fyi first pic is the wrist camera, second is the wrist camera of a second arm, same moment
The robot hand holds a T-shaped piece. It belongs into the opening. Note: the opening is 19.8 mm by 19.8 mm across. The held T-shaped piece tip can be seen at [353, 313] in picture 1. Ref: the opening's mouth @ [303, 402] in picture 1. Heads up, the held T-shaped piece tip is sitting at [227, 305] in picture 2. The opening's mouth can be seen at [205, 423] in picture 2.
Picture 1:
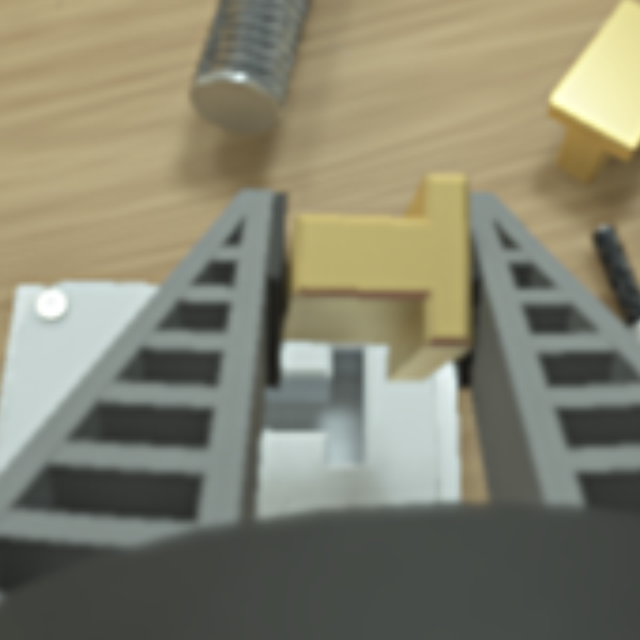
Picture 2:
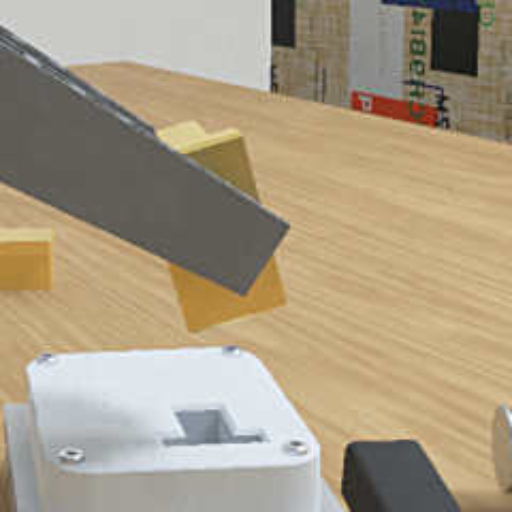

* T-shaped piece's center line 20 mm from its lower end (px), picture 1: [368, 284]
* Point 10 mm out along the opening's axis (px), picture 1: [303, 379]
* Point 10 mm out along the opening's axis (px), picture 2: [205, 377]
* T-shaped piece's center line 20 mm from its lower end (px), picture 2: [202, 212]
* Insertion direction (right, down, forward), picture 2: [0.05, 0.98, 0.20]
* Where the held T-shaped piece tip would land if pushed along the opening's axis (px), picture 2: [228, 435]
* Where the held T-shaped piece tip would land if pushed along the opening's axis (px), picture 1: [345, 384]

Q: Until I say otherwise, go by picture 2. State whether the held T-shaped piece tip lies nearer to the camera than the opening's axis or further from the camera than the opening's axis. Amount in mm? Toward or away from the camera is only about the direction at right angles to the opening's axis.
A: 6 mm nearer

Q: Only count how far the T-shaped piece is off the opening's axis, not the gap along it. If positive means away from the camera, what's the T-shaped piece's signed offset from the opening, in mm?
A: -6 mm

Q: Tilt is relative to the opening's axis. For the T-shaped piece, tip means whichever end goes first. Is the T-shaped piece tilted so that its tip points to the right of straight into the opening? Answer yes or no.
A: yes

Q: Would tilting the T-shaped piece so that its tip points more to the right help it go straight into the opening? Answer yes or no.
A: no

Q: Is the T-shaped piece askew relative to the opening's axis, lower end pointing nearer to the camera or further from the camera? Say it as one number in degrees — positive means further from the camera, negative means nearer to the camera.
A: 6

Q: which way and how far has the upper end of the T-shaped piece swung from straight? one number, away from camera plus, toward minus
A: -6°

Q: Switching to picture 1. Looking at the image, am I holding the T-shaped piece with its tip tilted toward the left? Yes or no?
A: Yes
